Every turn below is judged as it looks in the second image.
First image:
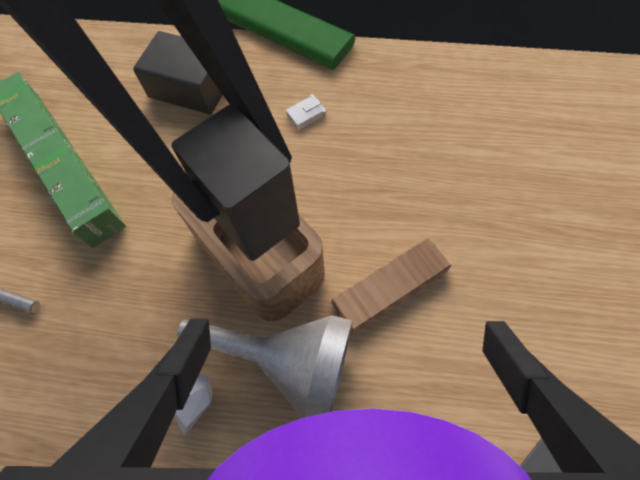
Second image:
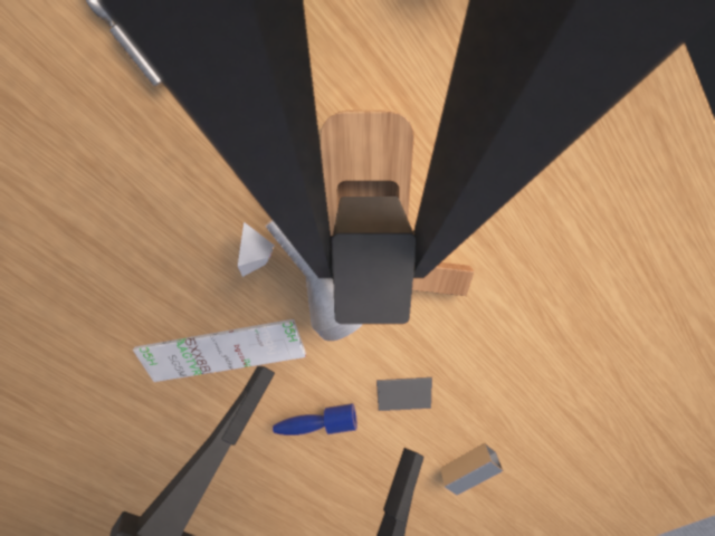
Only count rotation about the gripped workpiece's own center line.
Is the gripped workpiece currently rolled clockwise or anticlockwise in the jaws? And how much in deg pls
0°
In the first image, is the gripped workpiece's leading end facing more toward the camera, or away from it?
Away
